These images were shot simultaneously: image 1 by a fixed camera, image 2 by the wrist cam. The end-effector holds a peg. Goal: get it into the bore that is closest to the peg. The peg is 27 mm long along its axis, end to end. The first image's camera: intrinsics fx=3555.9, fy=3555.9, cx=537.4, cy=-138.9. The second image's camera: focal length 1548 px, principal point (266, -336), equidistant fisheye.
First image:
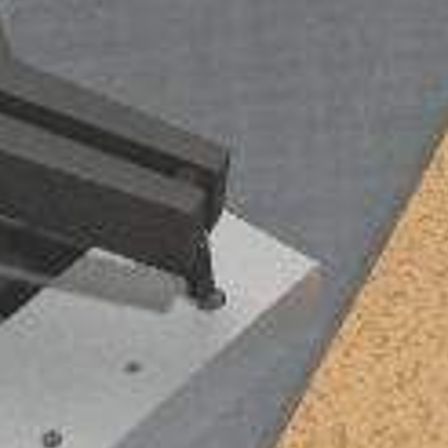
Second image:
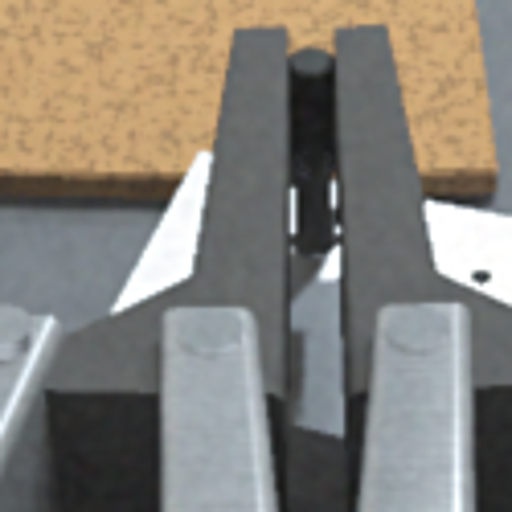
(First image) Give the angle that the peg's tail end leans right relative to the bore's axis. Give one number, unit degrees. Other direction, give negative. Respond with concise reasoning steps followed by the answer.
Lower end at (201, 291)
20 mm back along its center line: (190, 205)
If it were straight, that would be at (188, 205)
The difference has a component of 1.2 px right
At about 6.21 px/mm, that's 1.2 / 6.21 = 0.2 mm
Its tail end leans asin(0.2 / 20) = 1° that way, so its lower end points left
Answer: 1
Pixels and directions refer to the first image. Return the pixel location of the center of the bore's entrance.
(210, 299)
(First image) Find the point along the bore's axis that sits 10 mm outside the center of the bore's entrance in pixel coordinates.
(204, 257)
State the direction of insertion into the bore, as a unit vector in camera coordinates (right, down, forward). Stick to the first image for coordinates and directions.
[0.04, 0.77, 0.63]
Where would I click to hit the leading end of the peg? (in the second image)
(314, 241)
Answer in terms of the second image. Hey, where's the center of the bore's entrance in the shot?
(313, 240)
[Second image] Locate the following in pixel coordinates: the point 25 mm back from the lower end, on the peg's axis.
(311, 72)
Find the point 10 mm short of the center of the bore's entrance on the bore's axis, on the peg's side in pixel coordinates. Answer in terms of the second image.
(312, 178)
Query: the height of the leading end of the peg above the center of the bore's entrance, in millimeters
1.5 mm
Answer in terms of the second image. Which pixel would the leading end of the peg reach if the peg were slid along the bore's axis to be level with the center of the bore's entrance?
(314, 249)
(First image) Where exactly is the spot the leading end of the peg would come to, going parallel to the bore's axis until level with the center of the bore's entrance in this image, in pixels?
(202, 297)
